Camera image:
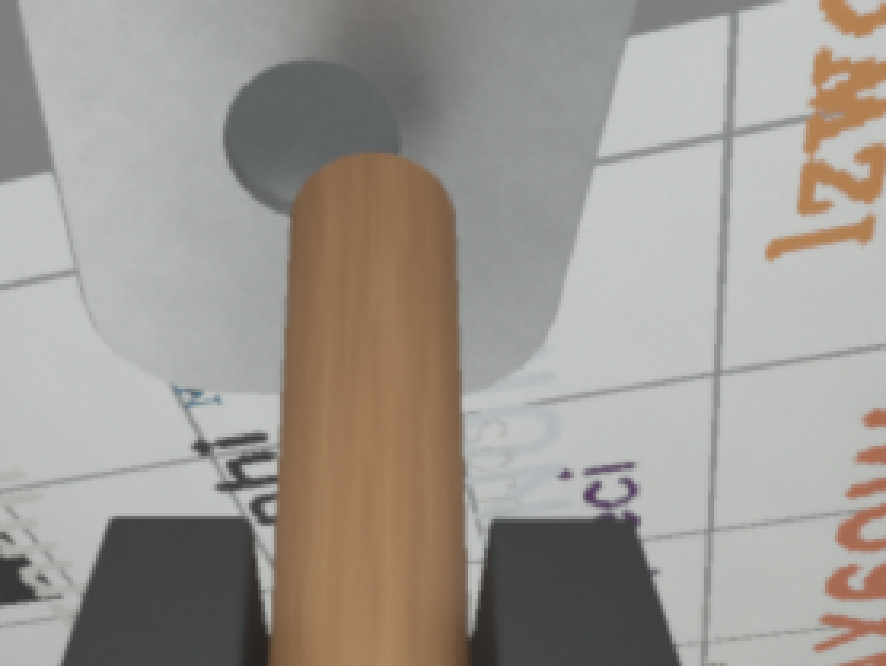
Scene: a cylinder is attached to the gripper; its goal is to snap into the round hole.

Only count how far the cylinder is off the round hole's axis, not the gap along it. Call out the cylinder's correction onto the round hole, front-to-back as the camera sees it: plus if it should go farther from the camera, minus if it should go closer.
-1.0 mm

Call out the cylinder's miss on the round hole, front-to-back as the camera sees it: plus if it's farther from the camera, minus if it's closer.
+1.0 mm

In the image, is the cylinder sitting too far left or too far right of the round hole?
Right
